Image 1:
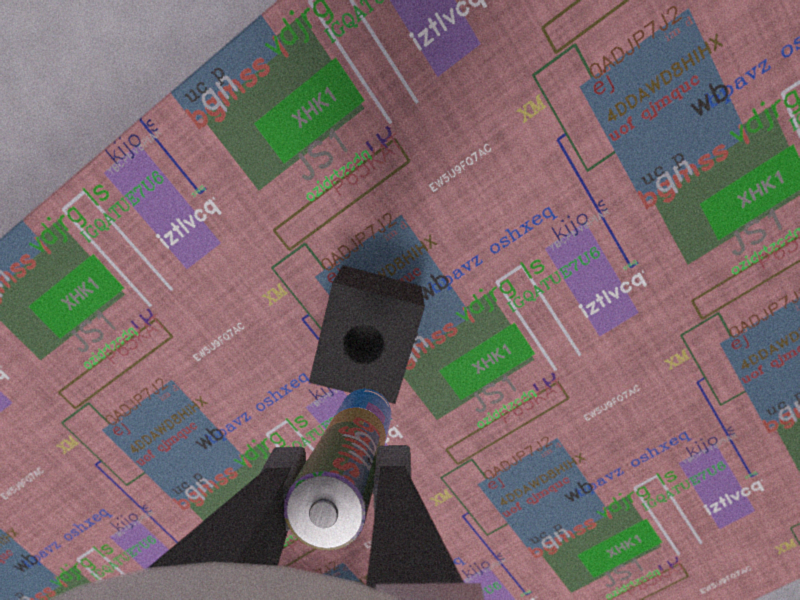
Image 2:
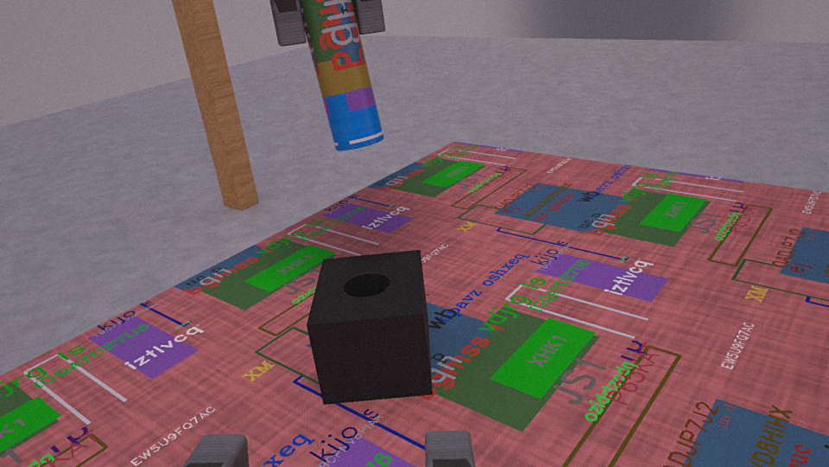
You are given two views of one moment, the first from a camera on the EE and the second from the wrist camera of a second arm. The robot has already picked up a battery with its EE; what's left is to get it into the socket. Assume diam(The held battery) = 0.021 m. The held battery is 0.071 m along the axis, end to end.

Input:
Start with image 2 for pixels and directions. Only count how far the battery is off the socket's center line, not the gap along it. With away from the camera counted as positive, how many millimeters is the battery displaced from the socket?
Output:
-1.7 mm

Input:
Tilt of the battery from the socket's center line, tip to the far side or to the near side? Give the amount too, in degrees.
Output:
9° to the near side

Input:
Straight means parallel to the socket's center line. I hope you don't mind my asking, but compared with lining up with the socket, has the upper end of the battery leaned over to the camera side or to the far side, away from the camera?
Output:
Far side

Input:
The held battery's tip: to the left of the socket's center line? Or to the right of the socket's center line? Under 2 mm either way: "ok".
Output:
Right

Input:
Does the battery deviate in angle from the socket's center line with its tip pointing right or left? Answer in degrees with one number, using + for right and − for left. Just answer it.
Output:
5
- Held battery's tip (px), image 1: (365,413)
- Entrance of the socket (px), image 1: (363,344)
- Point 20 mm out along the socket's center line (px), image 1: (360,359)
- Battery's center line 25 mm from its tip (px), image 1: (355,438)
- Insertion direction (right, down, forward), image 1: [0.00, -0.28, 0.96]
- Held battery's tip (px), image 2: (360,144)
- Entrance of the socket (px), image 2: (366,283)
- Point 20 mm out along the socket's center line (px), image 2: (360,246)
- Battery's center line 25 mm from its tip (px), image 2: (345,85)
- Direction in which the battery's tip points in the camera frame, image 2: [0.21, 0.93, 0.29]
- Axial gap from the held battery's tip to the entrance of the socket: 68.0 mm
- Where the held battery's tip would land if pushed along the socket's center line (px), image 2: (380,283)
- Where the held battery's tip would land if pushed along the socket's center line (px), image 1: (375,349)

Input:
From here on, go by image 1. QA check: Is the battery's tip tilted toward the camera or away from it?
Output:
The tip is tilted 9° away from the camera.

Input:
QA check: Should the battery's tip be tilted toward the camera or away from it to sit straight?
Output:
The tip should be tilted 9° toward the camera.
